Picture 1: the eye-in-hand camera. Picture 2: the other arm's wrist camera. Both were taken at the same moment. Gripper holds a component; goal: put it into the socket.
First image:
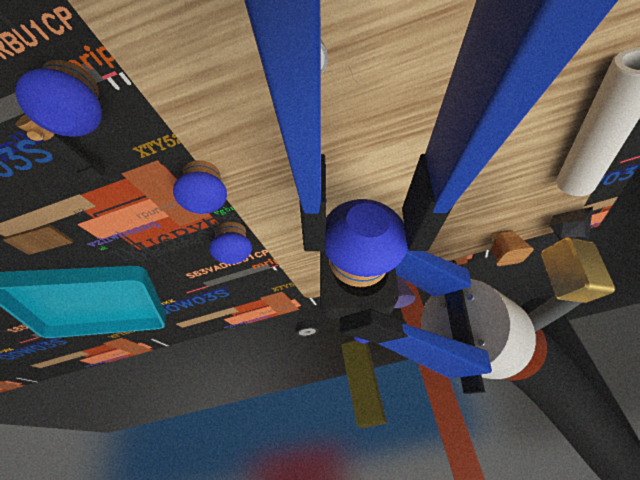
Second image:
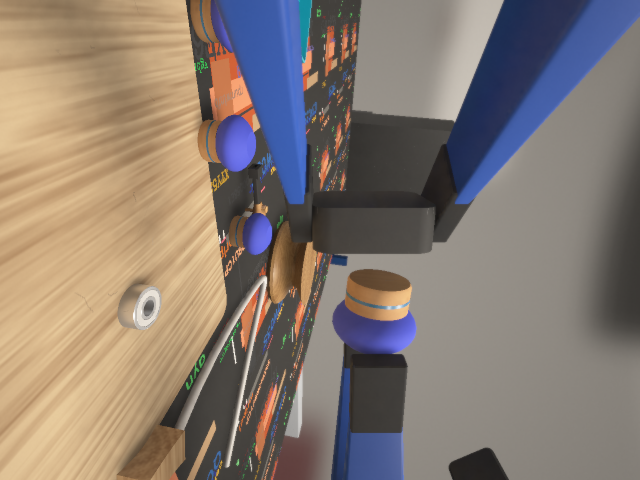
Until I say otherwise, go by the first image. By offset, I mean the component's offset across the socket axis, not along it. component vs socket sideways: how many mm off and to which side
2.1 mm, left
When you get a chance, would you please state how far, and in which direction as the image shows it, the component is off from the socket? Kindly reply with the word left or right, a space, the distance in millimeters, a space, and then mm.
left 2.1 mm
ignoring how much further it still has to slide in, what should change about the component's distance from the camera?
make it farther
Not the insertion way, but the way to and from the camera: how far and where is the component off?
5.0 mm too close to the camera
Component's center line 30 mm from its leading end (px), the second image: [370, 343]
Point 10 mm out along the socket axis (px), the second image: [371, 263]
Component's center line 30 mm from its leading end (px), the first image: [368, 220]
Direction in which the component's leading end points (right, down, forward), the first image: [-0.04, 0.58, 0.82]
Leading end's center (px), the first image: [358, 261]
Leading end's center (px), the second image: [379, 279]
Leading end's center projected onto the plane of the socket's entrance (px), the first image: [354, 278]
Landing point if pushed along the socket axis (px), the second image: [381, 237]
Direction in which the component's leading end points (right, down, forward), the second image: [0.09, -0.96, -0.25]
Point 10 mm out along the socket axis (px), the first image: [362, 261]
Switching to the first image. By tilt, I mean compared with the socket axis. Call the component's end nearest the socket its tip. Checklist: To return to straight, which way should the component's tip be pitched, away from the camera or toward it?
The tip should be pitched 6° away from the camera.
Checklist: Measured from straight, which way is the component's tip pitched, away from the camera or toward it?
The tip is pitched 6° toward the camera.
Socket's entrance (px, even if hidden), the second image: [372, 239]
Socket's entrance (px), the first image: [360, 270]
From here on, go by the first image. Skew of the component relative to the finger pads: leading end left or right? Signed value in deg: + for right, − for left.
-2
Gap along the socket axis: 18.4 mm
